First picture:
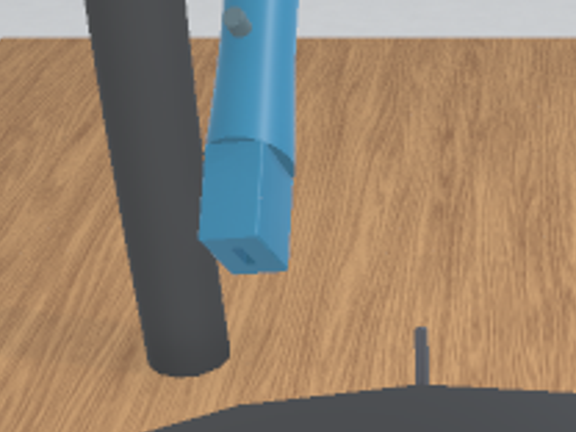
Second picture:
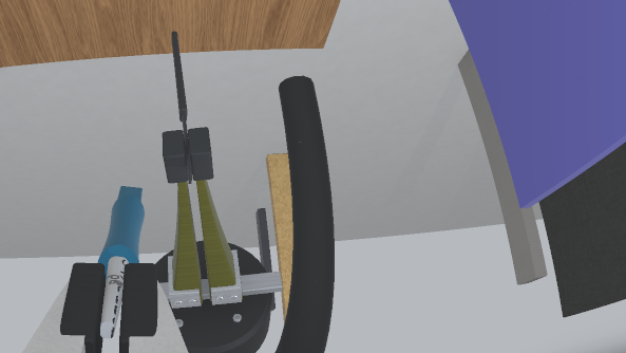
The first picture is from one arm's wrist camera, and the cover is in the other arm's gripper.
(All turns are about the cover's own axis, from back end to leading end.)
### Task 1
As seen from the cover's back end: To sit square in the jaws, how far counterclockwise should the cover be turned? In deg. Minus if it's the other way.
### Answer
6

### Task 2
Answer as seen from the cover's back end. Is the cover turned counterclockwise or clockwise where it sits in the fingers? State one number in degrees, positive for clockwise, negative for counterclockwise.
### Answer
6

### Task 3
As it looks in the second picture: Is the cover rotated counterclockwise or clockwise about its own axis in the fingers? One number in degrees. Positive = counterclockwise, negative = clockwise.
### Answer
-6
